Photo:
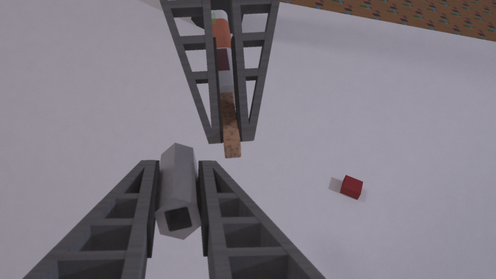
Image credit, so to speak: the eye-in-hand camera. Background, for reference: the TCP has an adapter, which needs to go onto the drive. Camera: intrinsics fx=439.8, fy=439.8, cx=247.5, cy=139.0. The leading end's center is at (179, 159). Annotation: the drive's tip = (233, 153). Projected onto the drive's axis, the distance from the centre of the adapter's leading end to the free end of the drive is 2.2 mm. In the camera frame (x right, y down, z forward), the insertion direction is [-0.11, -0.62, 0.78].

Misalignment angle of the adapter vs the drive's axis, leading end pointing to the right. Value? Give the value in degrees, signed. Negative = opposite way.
-2

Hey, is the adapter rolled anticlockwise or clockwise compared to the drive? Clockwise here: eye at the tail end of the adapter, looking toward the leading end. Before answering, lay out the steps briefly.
Across its leading end, its midline runs from (163, 162) to (195, 155)
Matched to the drive, that would run from (162, 160) to (195, 157)
So it's rolled about 7° anticlockwise
So: Anticlockwise

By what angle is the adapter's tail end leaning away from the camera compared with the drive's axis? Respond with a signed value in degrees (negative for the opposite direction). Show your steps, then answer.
Leading end at (179, 159)
30 mm back along its center line: (178, 195)
If it were straight, that would be at (178, 219)
The difference has a component of 20.6 px nearer to the camera
At about 2.19 px/mm, that's 20.6 / 2.19 = 9.4 mm
Its tail end leans asin(9.4 / 30) = 18° that way, so its leading end points further from the camera
So: -18

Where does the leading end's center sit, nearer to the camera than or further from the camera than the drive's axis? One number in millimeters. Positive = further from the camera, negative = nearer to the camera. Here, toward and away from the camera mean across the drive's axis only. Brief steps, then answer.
Leading end at (179, 159), drive at (233, 153)
Gap along the axis ≈ 2.2 mm
Pushed straight on, it lands at (179, 155)
Its miss has a component of 0.8 px nearer to the camera
Scale that way ≈ 2.0 px/mm
Offset = 0.8 / 2.0 = 0.4 mm
So: -0.4

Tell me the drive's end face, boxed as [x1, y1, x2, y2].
[226, 147, 240, 158]

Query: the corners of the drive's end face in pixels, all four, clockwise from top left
(226, 148), (239, 147), (240, 157), (226, 158)

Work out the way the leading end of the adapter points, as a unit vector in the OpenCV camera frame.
[-0.14, -0.34, 0.93]

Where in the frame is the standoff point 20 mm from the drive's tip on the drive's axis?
(237, 189)

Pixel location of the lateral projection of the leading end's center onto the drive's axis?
(233, 156)

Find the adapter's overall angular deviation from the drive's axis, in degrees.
18°
